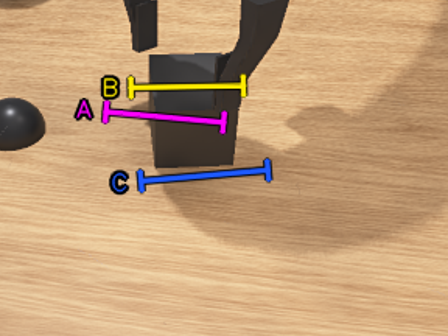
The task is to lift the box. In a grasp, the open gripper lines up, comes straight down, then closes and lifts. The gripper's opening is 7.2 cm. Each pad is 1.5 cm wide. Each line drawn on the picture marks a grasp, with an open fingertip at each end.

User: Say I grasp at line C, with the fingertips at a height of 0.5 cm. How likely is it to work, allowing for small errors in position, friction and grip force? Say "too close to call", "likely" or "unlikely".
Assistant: unlikely
